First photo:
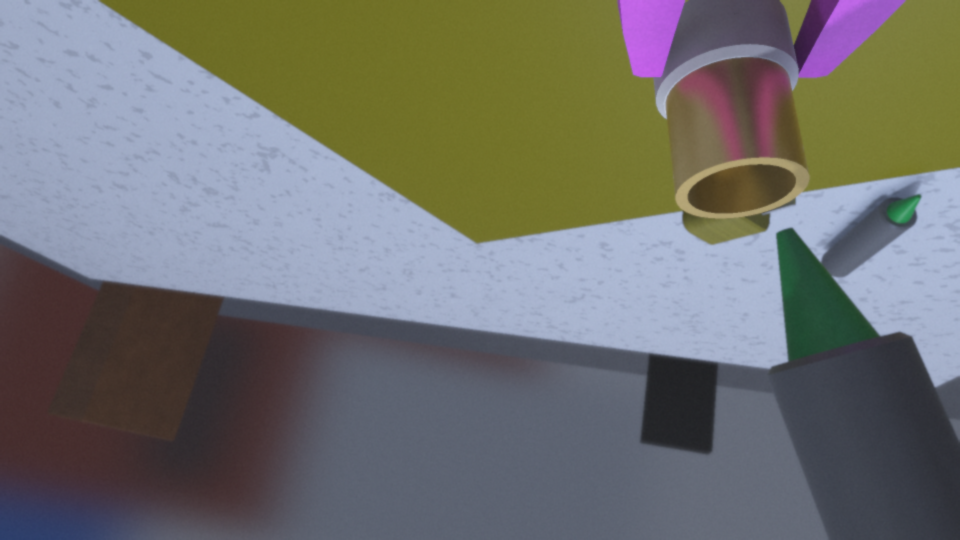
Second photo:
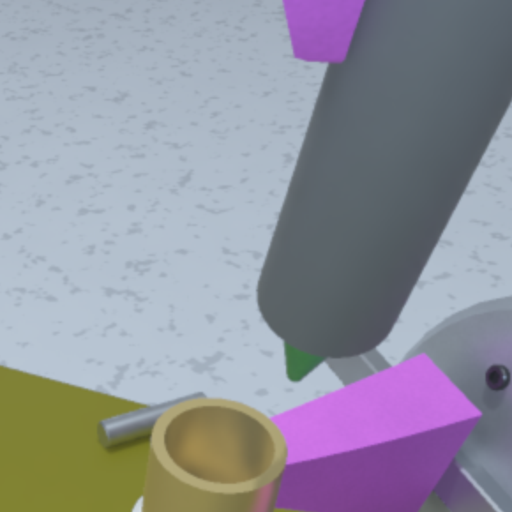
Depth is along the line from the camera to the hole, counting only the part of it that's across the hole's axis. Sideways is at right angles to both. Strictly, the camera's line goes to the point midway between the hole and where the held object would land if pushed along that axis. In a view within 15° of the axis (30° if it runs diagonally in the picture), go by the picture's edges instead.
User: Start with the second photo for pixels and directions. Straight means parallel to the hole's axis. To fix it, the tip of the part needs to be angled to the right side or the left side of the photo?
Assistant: It needs to be angled to the right side.
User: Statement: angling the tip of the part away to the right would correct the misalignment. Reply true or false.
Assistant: true
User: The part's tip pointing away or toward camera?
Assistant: away
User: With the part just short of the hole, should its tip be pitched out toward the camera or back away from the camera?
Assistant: Out toward the camera
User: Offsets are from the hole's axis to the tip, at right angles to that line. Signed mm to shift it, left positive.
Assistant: 8.5 mm
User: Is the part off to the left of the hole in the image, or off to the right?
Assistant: It's off to the right.
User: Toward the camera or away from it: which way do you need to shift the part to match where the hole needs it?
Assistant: Toward
